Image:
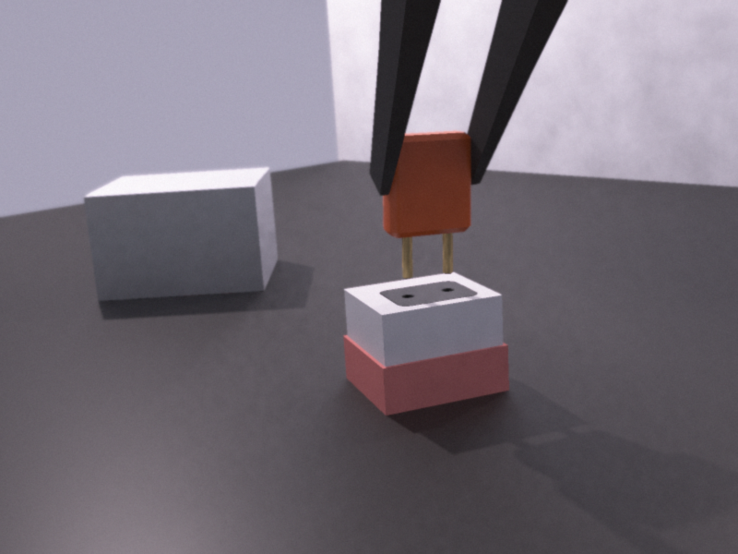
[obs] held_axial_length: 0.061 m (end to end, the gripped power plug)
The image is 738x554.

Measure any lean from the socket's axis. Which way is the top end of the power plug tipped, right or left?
It's tipped right.
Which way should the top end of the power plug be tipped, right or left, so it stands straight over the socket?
It should be tipped left.
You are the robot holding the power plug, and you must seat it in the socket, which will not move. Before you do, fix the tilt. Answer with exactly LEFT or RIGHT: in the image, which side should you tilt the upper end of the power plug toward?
LEFT
